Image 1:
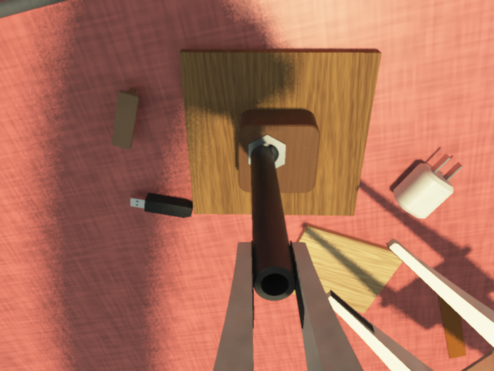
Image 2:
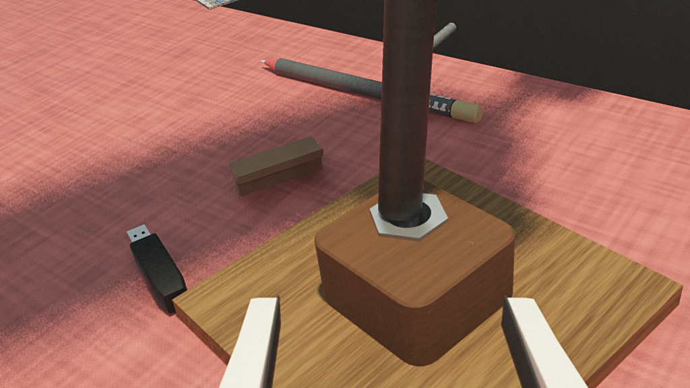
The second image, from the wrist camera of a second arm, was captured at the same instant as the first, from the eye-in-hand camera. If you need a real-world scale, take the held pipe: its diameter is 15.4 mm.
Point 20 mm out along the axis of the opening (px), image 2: (404, 166)
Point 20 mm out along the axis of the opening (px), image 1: (267, 169)
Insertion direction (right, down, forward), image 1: [0.03, -0.52, 0.85]
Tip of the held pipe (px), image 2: (399, 208)
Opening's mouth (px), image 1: (266, 154)
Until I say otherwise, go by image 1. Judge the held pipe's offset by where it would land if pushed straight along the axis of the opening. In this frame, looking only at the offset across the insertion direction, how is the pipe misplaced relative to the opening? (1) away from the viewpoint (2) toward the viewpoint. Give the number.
1
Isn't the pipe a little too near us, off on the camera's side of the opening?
No
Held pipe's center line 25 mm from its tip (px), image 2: (403, 145)
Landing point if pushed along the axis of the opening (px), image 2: (400, 210)
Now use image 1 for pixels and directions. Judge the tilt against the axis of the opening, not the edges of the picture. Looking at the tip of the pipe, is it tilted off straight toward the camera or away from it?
Away
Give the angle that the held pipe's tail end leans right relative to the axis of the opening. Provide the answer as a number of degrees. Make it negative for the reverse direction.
1.8
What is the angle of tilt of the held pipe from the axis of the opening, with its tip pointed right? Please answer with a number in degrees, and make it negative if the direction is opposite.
-1.8
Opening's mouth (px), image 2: (408, 213)
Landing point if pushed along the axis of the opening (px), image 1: (261, 155)
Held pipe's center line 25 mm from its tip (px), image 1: (263, 170)
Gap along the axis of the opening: 1.1 mm
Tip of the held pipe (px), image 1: (262, 156)
